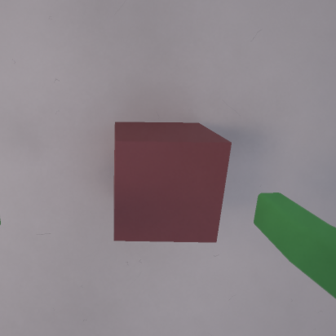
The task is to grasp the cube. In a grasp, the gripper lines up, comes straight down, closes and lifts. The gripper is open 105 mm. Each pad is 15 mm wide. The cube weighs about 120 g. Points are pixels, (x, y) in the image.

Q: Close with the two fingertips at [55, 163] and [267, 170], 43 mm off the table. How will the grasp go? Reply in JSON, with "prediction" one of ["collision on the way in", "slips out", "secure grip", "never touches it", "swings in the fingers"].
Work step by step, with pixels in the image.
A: Way in: clear.
The fingers overlap it by 9 mm from their tips.
Width at the pads: 51 mm
Once gripped, the pads press on it head-on.
Weight: about 120 g
Center of mass: [160, 175], 11 mm horizontally from the middle of where it's gripped
The pads can hold that.
Answer: {"prediction": "secure grip"}
